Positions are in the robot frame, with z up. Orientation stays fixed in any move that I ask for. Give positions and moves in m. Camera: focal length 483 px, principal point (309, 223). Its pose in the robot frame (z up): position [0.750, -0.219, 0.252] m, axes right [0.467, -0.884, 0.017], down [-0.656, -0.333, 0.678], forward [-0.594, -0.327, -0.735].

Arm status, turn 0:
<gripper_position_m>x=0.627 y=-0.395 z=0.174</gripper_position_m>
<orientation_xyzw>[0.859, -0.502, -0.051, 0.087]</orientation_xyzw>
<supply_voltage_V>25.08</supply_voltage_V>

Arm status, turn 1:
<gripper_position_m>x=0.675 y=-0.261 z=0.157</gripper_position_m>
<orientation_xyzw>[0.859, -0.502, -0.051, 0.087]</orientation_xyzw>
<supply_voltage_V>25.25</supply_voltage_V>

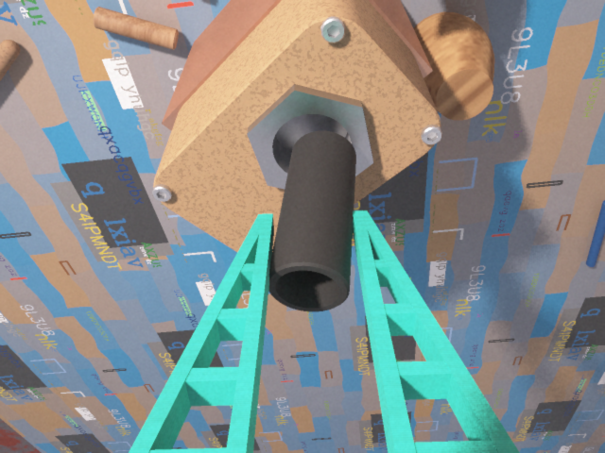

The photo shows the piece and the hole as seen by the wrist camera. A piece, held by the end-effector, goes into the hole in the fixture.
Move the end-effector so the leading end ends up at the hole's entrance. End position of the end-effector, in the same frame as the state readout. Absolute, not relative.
x=0.674 y=-0.257 z=0.154
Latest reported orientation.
[0.859, -0.502, -0.051, 0.087]
